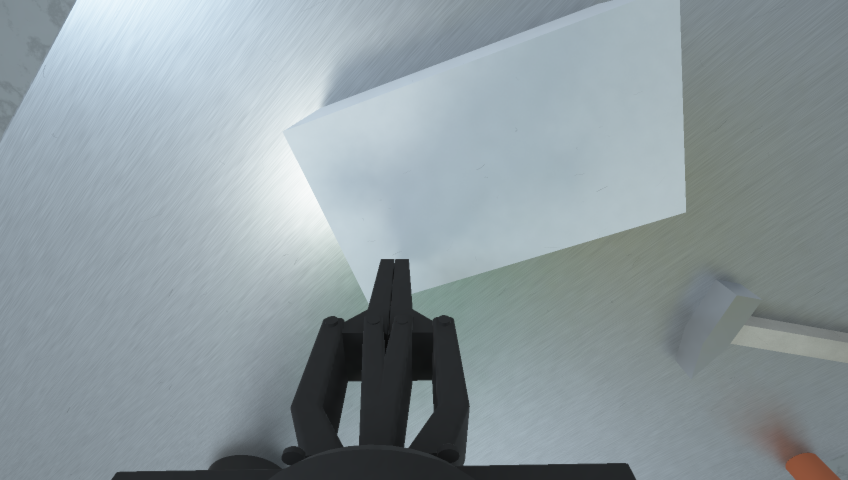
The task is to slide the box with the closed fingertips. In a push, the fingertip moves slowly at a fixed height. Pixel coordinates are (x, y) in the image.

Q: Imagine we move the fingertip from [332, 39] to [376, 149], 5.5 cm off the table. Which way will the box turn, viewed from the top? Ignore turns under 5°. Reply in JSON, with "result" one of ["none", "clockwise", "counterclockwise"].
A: {"result": "counterclockwise"}
